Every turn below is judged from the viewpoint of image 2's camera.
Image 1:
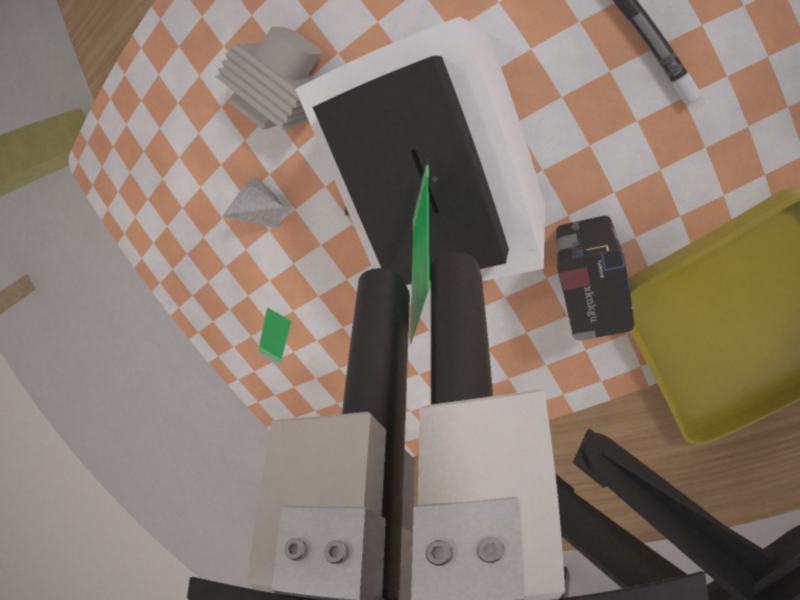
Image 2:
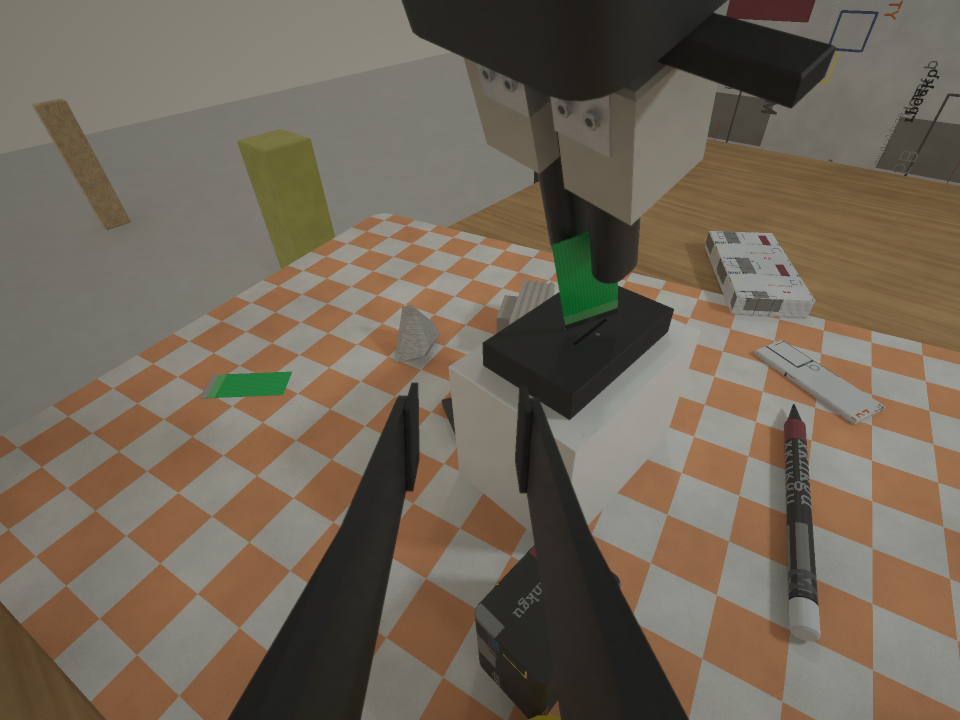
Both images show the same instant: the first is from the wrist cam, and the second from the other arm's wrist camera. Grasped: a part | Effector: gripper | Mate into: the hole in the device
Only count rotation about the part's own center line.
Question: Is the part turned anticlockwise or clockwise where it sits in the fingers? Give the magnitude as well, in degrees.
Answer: 28° clockwise
